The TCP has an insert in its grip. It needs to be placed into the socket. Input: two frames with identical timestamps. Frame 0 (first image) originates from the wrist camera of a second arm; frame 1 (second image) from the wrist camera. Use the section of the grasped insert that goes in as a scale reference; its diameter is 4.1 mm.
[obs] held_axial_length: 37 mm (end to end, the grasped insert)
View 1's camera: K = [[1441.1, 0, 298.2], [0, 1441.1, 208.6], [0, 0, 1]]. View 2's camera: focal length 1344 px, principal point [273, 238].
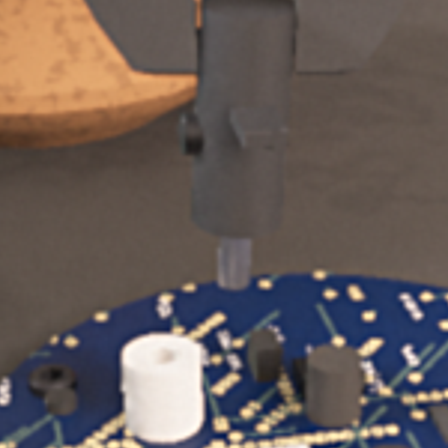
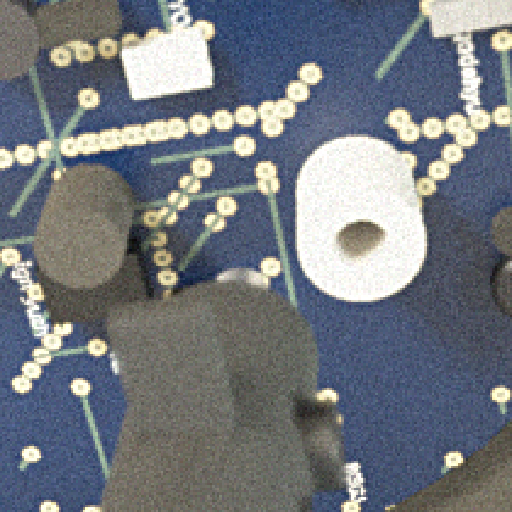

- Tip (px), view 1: [233, 281]
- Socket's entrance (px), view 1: [162, 354]
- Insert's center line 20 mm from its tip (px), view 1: [240, 139]
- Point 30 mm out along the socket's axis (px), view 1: [157, 144]
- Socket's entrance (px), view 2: [361, 245]
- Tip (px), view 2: [241, 292]
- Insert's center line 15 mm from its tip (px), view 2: [224, 404]
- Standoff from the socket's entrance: 1.21 cm
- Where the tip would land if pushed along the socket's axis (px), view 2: [245, 217]
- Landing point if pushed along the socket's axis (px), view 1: [232, 363]

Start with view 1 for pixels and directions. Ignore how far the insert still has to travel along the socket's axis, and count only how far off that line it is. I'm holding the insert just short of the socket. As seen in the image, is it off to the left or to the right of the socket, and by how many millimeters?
To the right, 9.3 mm

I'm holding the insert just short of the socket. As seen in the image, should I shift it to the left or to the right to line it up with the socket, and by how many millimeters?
To the left, 9.3 mm

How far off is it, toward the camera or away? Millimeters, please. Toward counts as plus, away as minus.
+2.6 mm

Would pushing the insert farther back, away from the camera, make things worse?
No

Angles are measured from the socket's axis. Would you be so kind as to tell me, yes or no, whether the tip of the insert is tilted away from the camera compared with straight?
Yes

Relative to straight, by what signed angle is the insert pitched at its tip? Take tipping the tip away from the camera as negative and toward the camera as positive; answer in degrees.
-2°

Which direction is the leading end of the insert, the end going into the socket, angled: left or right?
left

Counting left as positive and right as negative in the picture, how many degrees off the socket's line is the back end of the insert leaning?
-2°
